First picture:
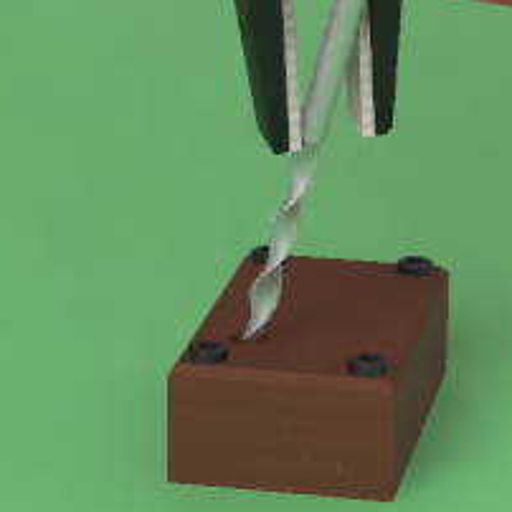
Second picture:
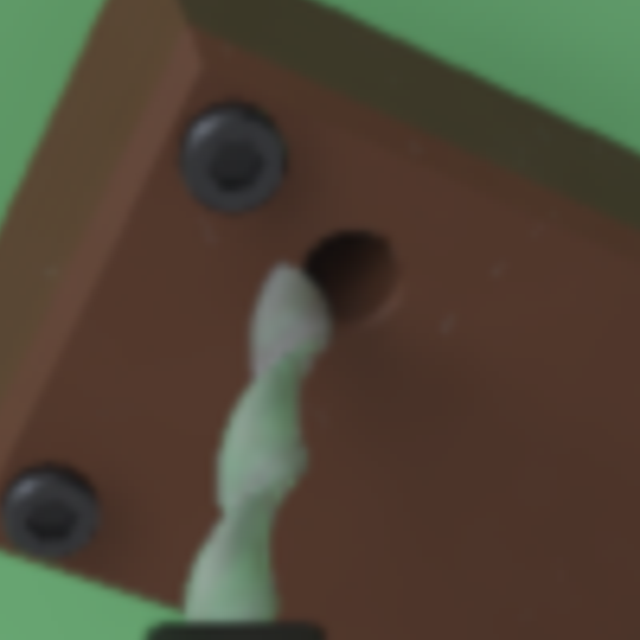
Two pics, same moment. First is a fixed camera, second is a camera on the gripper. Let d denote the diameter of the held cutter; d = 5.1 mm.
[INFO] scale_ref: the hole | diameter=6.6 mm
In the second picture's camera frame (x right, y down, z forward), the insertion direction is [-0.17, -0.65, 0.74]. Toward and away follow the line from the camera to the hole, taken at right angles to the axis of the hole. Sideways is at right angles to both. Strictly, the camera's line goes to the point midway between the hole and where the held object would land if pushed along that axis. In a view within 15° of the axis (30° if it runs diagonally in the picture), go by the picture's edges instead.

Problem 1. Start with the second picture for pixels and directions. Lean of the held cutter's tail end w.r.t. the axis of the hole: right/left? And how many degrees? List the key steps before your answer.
Leading end at (301, 295)
20 mm back along its center line: (255, 500)
If it were straight, that would be at (368, 460)
The difference has a component of 120.1 px left
At about 17.68 px/mm, that's 120.1 / 17.68 = 6.8 mm
Its tail end leans asin(6.8 / 20) = 20° that way, so its leading end points right
Answer: left, 20 deg

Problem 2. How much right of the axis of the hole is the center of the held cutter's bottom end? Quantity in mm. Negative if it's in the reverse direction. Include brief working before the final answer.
Leading end at (301, 295), hole at (350, 280)
Gap along the axis ≈ 1.8 mm
Pushed straight in, it lands at (295, 282)
Its miss has a component of 51.1 px left
Scale that way ≈ 15.86 px/mm
Offset = 51.1 / 15.86 = 3.2 mm
Answer: -3.2

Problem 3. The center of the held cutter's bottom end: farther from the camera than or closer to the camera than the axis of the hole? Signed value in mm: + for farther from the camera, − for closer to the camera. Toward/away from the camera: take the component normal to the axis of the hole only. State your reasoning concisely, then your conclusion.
The second picture: leading end at (301, 295), hole at (350, 280)
The first picture: leading end at (253, 334), hole at (247, 337)
Let g be the gap along the axis, d the offset away from the second picture's camera, and s the offset to the right in the second picture
s ≈ -3.2 mm
In the second picture it looks -0.5 mm out along the axis: 0.49 g + 0.87 d + 0.02 s = -0.5
In the first picture it looks 0.6 mm out along the axis: 0.94 g + 0.21 d + 0.26 s = 0.6
Solving: g = 1.9 mm, d = -1.6 mm
Answer: -1.6
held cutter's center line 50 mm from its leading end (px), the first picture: (326, 82)
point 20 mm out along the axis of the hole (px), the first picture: (249, 223)
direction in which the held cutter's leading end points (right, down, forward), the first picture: [-0.24, 0.86, 0.45]
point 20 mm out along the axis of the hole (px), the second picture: (422, 440)
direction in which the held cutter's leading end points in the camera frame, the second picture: [0.15, -0.74, 0.65]
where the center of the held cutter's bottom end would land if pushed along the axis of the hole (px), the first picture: (252, 344)

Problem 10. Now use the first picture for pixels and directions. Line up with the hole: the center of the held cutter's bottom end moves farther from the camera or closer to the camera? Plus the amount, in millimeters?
farther, 3.4 mm

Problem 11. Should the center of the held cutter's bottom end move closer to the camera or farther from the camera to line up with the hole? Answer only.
farther
